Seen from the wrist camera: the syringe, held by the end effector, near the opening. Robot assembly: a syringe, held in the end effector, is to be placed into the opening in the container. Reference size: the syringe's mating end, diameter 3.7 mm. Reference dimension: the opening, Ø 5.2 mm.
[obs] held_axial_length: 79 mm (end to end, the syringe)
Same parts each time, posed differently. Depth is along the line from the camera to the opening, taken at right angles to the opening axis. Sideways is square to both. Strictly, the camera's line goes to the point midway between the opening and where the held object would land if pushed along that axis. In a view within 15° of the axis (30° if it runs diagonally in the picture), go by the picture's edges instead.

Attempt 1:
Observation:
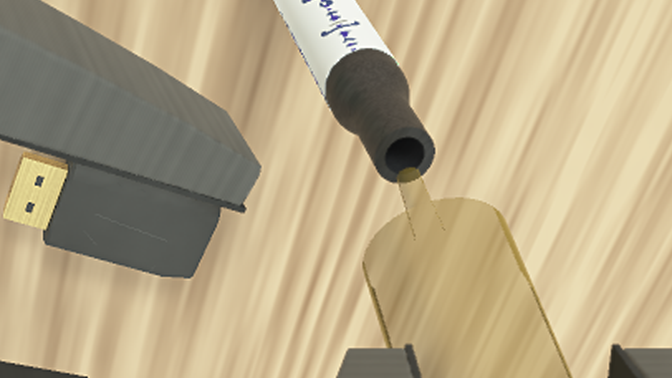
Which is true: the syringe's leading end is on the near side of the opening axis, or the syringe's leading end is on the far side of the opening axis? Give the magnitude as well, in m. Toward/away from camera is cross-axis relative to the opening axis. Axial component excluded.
Far side, 0.002 m
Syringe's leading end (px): (408, 176)

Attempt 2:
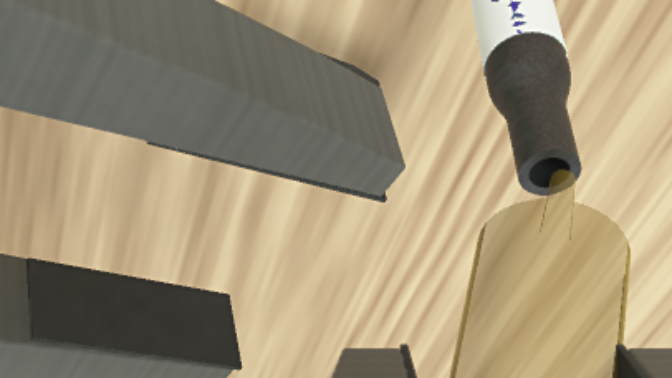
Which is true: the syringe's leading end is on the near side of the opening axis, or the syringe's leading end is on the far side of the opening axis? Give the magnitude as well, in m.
Far side, 0.001 m
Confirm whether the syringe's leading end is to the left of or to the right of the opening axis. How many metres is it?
Right, 0.001 m
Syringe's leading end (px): (563, 178)

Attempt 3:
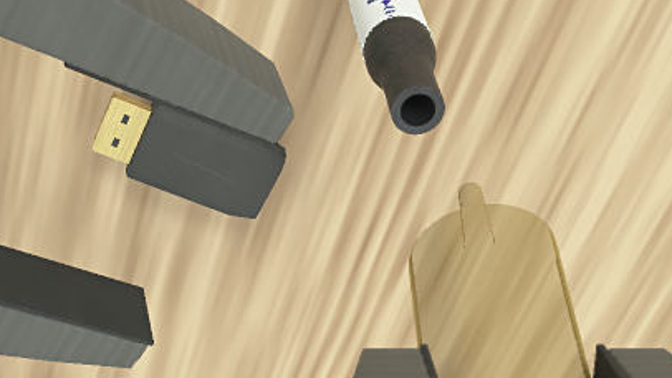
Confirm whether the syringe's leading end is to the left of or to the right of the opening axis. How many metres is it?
Right, 0.003 m
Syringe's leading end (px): (469, 191)

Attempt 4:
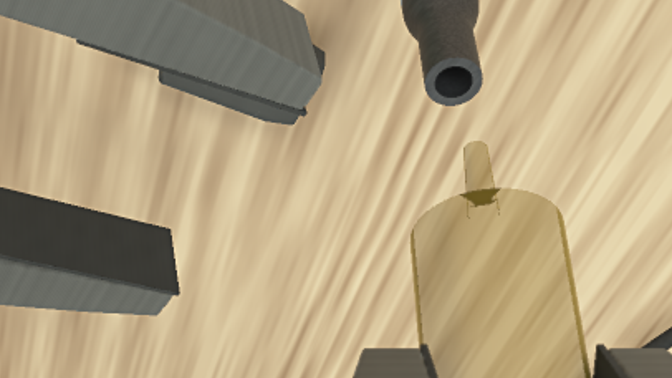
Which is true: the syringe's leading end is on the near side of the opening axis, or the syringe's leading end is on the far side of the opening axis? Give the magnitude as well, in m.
Near side, 0.003 m
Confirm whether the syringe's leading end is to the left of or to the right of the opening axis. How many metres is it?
Right, 0.001 m
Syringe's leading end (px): (475, 148)

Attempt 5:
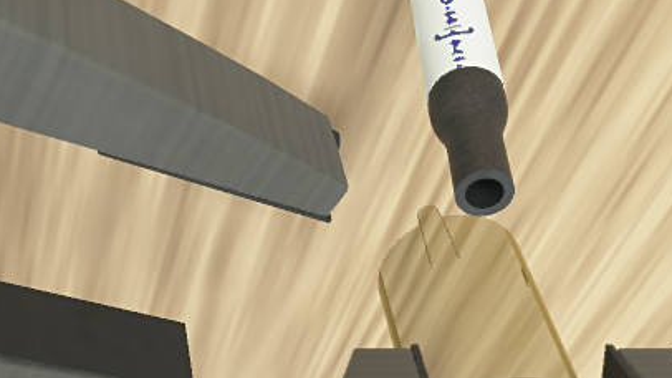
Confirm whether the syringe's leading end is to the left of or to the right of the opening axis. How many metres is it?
Left, 0.008 m
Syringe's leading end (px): (428, 214)

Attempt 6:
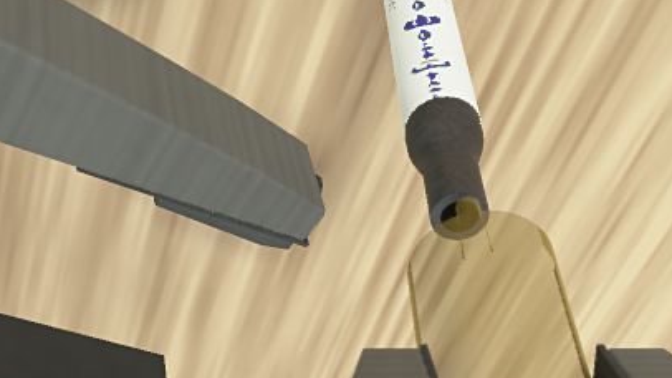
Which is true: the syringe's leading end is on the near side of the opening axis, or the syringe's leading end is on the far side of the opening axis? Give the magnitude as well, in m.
Near side, 0.003 m
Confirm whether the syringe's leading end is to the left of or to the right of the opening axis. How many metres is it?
Right, 0.001 m
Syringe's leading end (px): (467, 206)

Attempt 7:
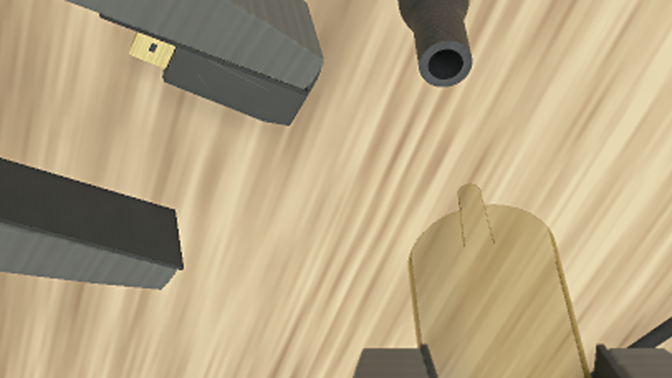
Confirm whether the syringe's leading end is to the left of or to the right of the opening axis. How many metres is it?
0.000 m
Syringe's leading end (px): (469, 192)

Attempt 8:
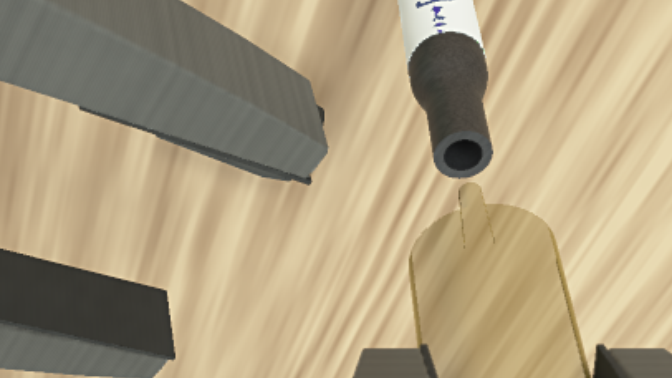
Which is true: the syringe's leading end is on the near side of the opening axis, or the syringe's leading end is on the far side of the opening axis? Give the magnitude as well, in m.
0.000 m
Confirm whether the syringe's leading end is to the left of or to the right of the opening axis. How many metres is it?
0.000 m
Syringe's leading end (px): (469, 191)
